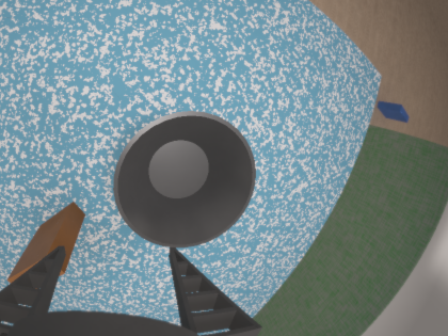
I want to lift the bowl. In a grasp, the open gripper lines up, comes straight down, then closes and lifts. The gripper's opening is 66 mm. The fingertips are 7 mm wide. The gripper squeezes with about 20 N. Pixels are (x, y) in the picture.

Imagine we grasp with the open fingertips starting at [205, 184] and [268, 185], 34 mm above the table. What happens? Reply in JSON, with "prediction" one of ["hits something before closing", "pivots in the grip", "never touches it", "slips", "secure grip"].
{"prediction": "pivots in the grip"}
